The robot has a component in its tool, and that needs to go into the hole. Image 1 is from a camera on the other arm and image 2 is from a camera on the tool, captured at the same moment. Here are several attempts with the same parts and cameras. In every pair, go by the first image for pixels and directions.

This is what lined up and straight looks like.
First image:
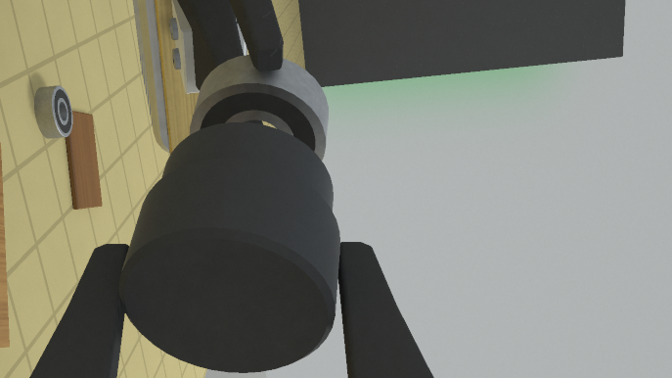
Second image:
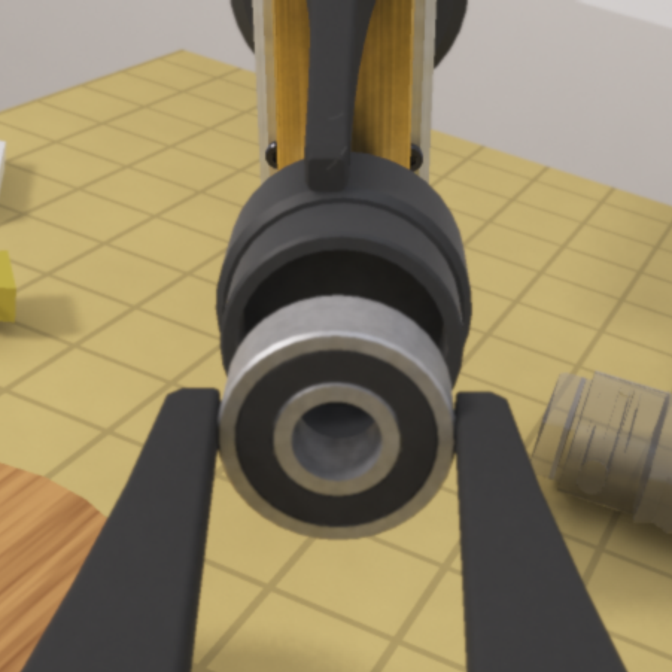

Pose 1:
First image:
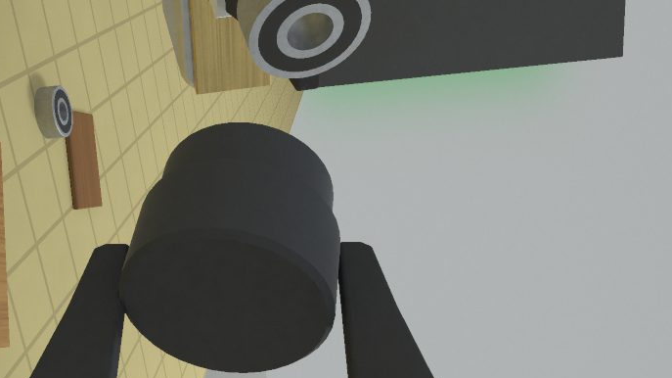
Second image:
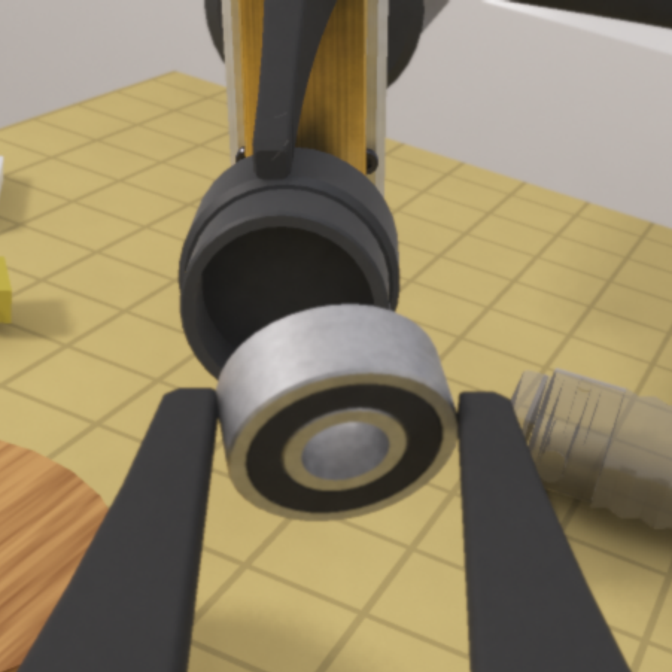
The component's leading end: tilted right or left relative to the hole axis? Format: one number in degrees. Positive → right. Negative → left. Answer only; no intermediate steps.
24
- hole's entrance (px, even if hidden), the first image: [248, 190]

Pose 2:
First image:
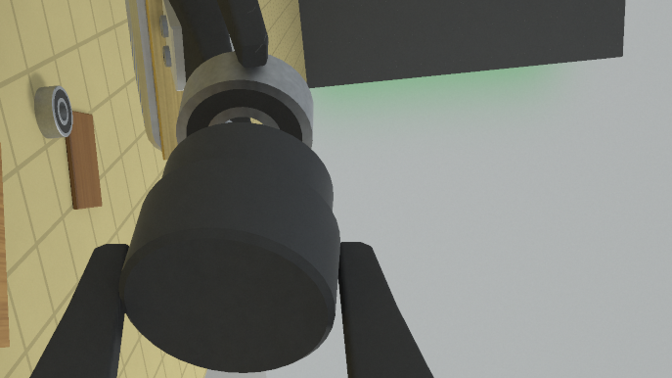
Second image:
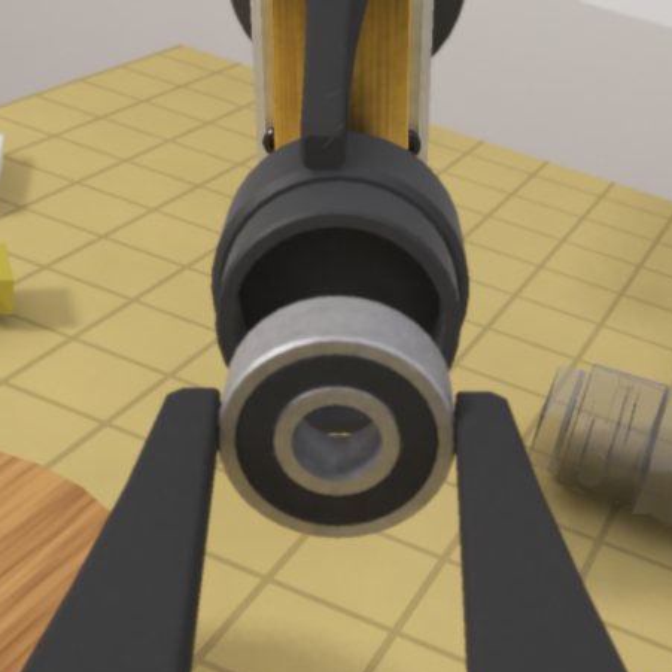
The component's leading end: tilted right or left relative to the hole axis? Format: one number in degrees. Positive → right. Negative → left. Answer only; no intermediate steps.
3
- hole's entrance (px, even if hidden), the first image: [248, 190]

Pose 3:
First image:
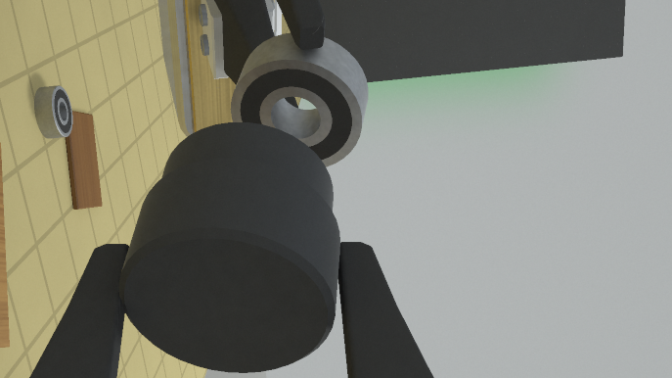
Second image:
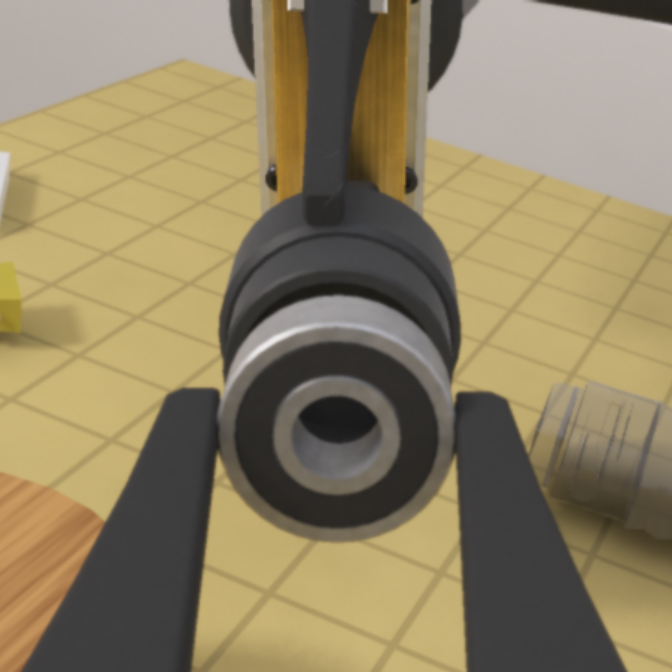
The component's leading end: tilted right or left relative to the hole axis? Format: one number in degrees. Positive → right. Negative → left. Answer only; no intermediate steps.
-6
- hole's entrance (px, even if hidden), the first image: [248, 190]

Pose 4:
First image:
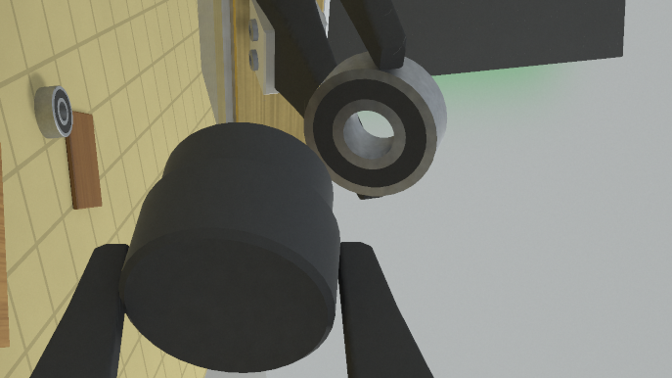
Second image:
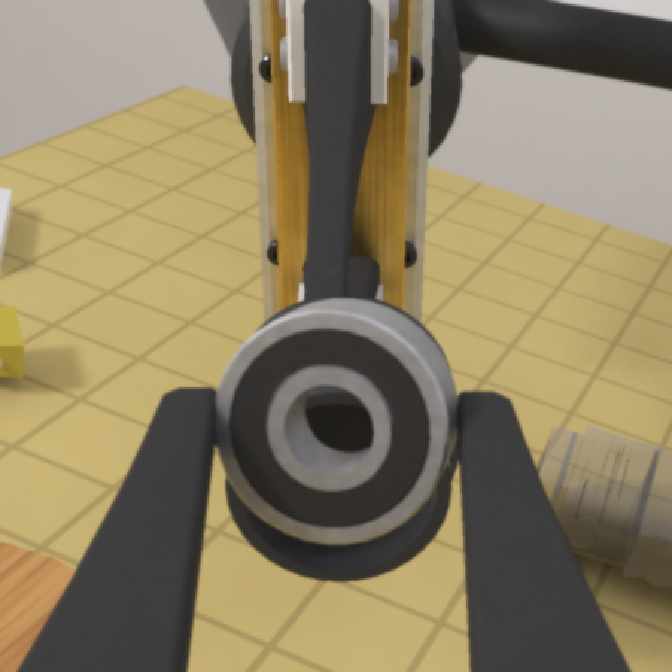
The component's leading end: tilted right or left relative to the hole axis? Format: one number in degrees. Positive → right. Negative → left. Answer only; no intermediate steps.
-16
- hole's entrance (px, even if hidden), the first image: [248, 190]

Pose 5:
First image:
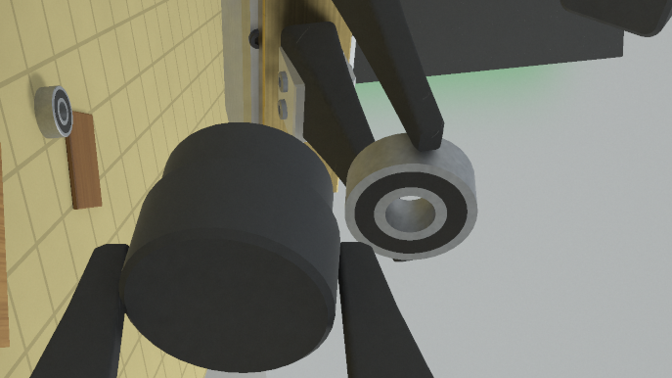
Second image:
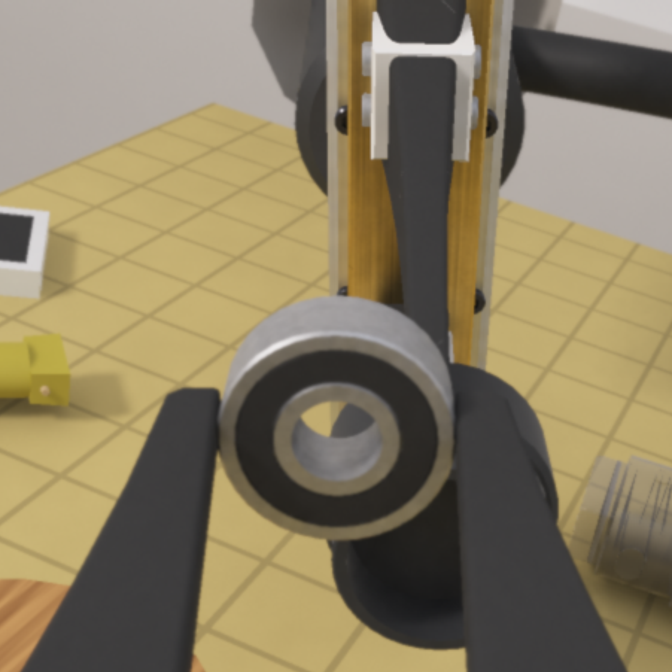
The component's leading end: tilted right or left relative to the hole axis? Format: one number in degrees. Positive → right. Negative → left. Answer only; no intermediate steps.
0
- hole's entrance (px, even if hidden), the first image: [248, 190]
